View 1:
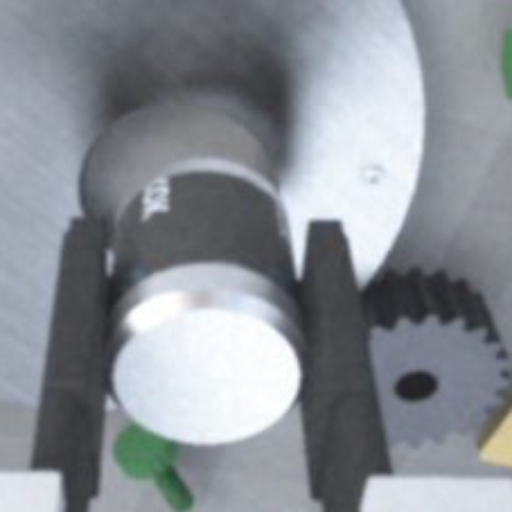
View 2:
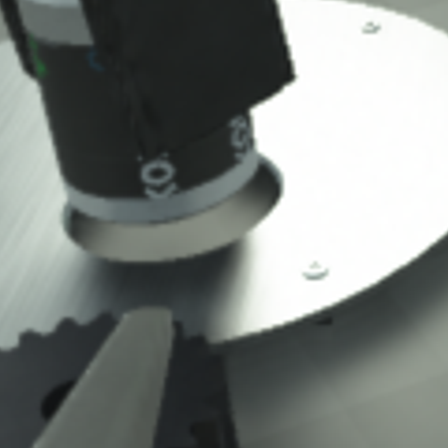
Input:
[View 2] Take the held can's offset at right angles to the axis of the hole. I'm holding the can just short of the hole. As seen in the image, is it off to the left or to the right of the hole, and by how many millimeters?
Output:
To the left, 0.9 mm
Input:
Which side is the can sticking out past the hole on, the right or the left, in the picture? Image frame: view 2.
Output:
left
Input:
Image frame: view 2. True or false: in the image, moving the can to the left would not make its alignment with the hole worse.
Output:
False
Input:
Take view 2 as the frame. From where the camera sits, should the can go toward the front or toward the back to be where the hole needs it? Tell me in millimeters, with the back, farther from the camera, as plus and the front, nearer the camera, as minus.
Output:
+5.0 mm
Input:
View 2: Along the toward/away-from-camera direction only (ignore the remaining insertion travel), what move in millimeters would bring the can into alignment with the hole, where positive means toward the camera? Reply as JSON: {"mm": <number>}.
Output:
{"mm": -5.0}
